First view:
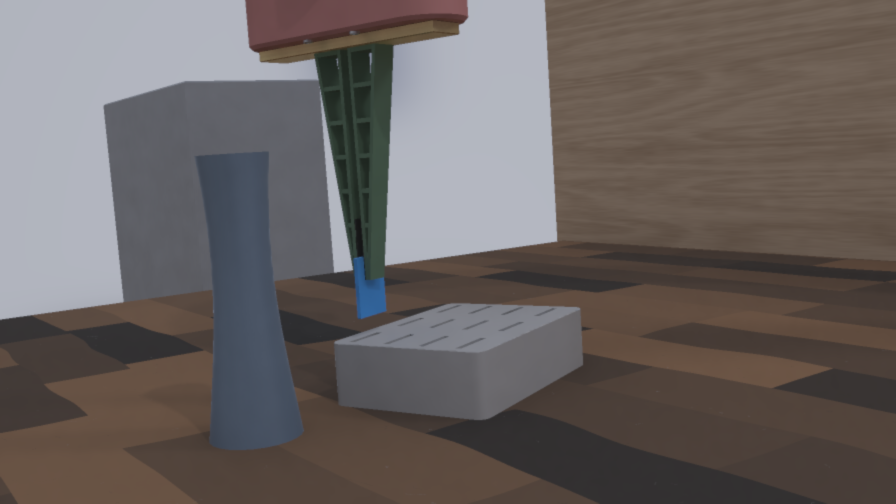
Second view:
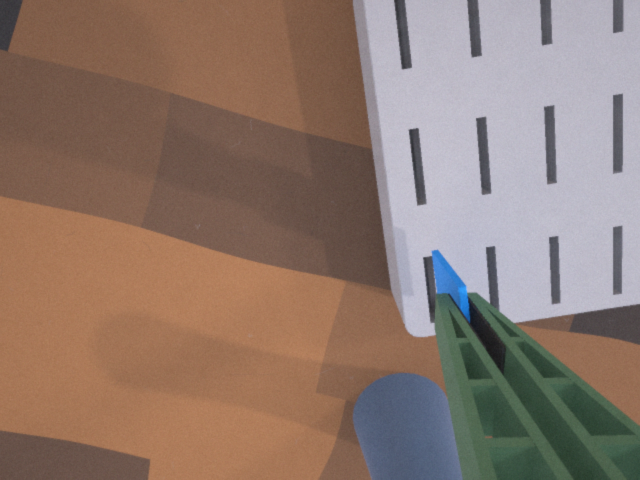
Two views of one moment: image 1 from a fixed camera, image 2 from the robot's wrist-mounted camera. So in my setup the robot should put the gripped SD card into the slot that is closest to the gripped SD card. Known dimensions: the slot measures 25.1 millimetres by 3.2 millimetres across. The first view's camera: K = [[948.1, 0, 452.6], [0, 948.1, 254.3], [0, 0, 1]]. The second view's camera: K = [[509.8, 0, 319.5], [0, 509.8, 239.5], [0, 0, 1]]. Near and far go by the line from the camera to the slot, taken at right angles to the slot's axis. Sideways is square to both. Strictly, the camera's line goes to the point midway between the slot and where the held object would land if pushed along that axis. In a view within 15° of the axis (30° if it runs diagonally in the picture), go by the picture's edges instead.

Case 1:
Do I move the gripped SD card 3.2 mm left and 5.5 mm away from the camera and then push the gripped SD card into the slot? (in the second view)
Yes. It's already straight, so go ahead.

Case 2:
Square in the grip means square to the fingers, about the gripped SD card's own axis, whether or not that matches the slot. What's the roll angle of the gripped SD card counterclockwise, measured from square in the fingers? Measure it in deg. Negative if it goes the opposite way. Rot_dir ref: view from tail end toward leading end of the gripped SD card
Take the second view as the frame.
9.7

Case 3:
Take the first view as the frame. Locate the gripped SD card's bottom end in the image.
(372, 315)

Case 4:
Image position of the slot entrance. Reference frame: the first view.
(365, 337)

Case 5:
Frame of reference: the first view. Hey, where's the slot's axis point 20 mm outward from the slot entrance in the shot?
(362, 300)

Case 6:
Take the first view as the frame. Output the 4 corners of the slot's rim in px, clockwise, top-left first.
(349, 341), (376, 332), (381, 332), (354, 342)

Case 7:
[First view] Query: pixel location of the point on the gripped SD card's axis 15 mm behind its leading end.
(370, 287)

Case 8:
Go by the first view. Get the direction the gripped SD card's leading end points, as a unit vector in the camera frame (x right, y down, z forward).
[0.06, 0.99, 0.10]

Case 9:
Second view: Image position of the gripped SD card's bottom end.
(439, 284)

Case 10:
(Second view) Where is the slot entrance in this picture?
(431, 290)

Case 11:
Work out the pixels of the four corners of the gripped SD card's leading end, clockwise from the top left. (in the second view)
(431, 250), (437, 249), (446, 317), (440, 318)

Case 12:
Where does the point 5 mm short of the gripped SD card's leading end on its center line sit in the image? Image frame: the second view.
(442, 290)

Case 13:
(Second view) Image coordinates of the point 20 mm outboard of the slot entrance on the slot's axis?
(445, 314)

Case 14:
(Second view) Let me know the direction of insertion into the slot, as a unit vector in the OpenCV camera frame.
[-0.01, -0.28, 0.96]

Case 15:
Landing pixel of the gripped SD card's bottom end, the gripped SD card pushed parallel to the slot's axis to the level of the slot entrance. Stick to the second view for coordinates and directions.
(431, 273)

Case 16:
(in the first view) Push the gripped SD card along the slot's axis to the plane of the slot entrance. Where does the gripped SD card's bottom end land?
(373, 334)

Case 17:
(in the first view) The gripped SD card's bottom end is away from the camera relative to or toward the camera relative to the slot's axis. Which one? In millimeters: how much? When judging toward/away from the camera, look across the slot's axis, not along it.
away, 4.6 mm

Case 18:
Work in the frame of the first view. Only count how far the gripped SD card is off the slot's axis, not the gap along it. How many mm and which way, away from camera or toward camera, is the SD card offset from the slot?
4.6 mm away from the camera.
